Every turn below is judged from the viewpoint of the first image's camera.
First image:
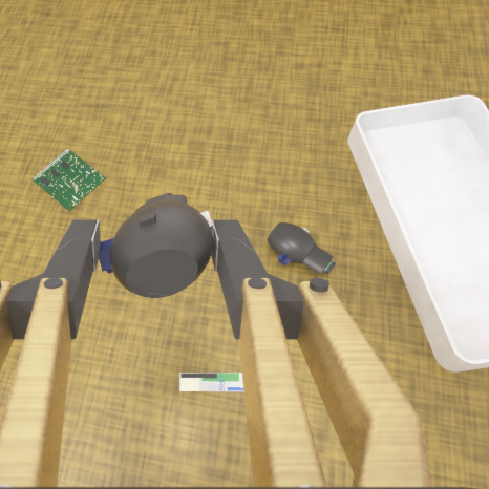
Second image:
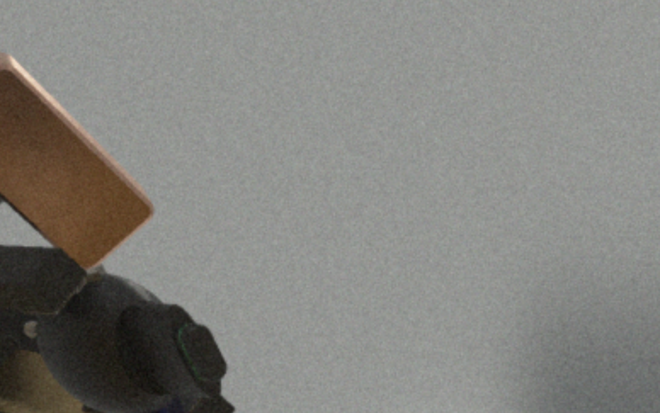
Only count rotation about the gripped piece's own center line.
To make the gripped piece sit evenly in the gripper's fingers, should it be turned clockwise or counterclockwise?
clockwise

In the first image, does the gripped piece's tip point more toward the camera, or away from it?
away

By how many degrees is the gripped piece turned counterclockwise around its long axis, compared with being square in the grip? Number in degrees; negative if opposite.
20
